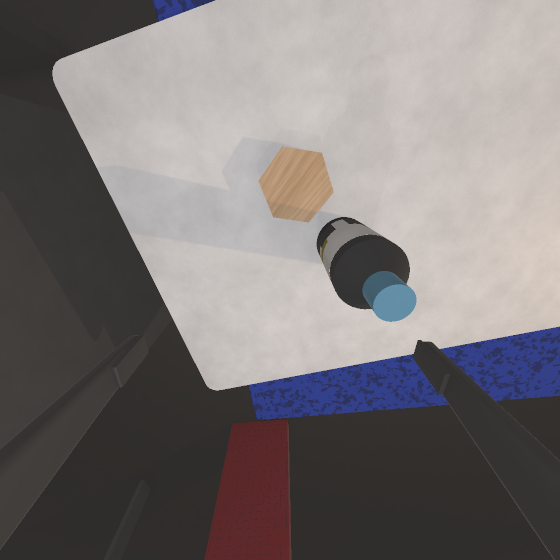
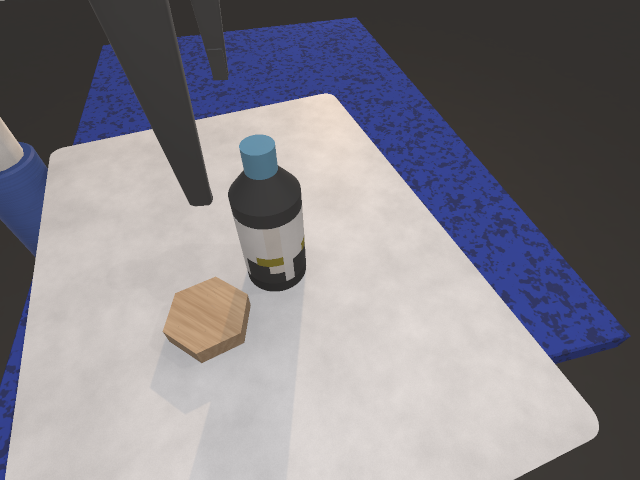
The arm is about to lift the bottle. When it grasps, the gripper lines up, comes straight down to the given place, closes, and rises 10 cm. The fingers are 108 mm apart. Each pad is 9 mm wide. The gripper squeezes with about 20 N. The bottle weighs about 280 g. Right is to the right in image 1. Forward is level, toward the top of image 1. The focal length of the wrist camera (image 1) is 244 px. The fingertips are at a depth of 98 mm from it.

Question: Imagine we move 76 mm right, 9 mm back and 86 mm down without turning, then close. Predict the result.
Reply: It's held firmly, and lifts cleanly.

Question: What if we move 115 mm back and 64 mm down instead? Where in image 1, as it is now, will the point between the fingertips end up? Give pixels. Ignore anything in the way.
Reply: (281, 408)

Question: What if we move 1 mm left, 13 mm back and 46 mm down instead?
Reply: (279, 313)

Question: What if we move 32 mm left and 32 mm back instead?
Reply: (210, 402)

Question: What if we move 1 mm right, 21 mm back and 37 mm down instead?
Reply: (282, 334)

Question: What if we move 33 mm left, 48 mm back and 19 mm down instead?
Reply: (221, 394)

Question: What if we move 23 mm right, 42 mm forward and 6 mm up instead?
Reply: (354, 250)

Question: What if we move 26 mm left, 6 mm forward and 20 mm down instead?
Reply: (224, 308)

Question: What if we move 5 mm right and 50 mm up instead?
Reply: (300, 496)
